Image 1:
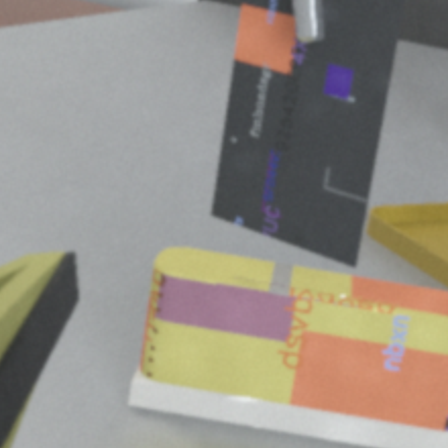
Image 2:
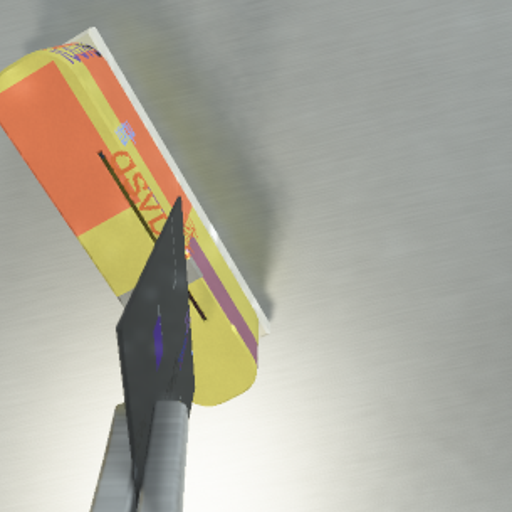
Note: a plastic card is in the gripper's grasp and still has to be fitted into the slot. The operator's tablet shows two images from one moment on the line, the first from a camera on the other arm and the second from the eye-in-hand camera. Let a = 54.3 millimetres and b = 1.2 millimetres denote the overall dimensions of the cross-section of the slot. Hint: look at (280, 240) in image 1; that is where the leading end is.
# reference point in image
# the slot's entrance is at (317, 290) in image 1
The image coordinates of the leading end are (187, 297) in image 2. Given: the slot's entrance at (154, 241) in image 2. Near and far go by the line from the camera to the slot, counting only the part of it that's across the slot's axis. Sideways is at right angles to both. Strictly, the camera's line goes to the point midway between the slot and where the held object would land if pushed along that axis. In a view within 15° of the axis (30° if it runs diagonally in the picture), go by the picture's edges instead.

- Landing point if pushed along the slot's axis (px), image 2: (192, 277)
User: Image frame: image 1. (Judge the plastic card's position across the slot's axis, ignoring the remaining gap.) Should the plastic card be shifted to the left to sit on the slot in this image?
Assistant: No
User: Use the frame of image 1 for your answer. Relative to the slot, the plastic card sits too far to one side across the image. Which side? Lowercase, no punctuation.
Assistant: left
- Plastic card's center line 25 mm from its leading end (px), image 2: (176, 334)
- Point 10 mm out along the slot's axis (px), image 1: (322, 261)
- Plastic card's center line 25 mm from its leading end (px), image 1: (293, 165)
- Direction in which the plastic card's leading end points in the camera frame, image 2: [-0.03, -0.45, 0.89]
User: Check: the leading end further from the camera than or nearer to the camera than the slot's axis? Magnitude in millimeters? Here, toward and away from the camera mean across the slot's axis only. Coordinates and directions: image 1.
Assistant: 3.7 mm nearer
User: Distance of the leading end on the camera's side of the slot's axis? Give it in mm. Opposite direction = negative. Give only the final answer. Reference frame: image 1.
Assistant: 3.7
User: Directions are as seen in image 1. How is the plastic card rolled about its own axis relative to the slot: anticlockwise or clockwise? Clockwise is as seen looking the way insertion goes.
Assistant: Clockwise
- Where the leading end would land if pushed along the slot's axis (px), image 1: (272, 287)
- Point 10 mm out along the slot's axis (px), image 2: (149, 251)
